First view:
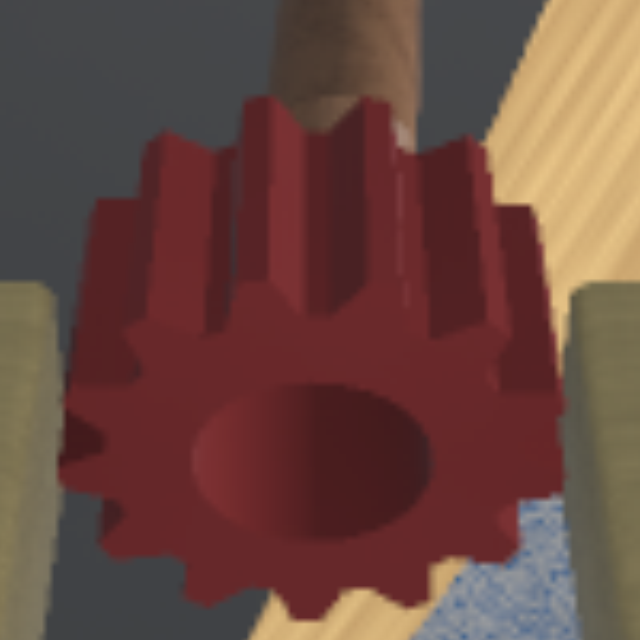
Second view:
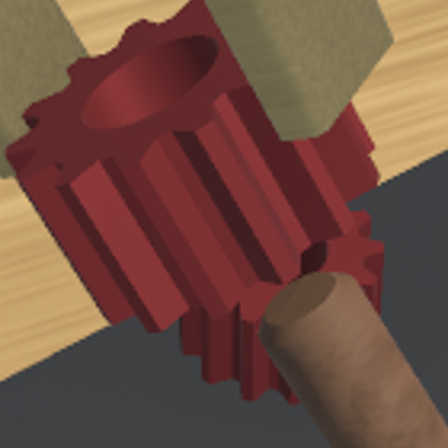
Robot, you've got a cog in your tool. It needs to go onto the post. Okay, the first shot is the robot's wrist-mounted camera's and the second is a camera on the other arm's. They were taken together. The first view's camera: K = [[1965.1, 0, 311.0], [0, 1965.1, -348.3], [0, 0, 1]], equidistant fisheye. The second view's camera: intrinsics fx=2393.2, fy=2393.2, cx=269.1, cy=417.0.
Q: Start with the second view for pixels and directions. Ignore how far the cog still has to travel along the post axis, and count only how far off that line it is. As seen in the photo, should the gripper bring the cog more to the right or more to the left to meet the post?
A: It should bring it more to the right.
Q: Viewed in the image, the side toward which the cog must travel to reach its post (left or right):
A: Right
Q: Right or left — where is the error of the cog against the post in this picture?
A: Left
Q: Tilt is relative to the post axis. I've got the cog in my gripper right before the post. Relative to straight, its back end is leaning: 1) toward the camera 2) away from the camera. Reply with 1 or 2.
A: 1
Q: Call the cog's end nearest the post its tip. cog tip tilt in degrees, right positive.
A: -2
